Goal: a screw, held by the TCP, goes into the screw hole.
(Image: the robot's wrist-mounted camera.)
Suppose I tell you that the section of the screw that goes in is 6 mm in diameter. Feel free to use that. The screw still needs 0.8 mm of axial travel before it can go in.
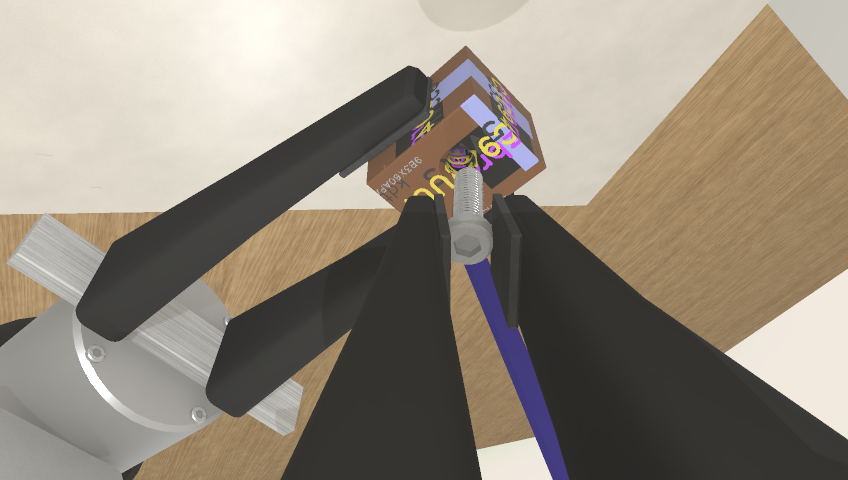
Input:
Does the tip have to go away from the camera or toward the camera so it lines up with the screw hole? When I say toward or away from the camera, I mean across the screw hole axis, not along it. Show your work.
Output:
Tip at (468, 178), screw hole at (460, 165)
Gap along the axis ≈ 0.8 mm
Pushed straight in, it lands at (468, 176)
Its miss has a component of 12.3 px away from the camera
Scale that way ≈ 4.06 px/mm
Offset = 12.3 / 4.06 = 3.0 mm
So: Toward
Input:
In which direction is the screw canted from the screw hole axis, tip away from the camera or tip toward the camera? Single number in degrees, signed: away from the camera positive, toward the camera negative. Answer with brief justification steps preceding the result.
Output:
Tip at (468, 178)
20 mm back along its center line: (467, 232)
If it were straight, that would be at (476, 236)
The difference has a component of 4.9 px toward the camera
At about 4.26 px/mm, that's 4.9 / 4.26 = 1.2 mm
Its rear end leans asin(1.2 / 20) = 3° that way, so its tip points away from the camera
So: 3
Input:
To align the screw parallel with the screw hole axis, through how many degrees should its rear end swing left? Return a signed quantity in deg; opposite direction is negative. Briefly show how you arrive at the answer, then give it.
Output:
Tip at (468, 178)
20 mm back along its center line: (467, 232)
If it were straight, that would be at (476, 236)
The difference has a component of 8.0 px left
At about 5.36 px/mm, that's 8.0 / 5.36 = 1.5 mm
Its rear end leans asin(1.5 / 20) = 4° that way, so its tip points right
So: -4
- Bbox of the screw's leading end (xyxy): [455, 166, 482, 190]
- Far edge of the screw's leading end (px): (470, 190)
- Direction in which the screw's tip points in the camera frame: [0.06, -0.57, 0.82]
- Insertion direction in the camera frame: [-0.02, -0.61, 0.80]
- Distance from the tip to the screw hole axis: 3.3 mm
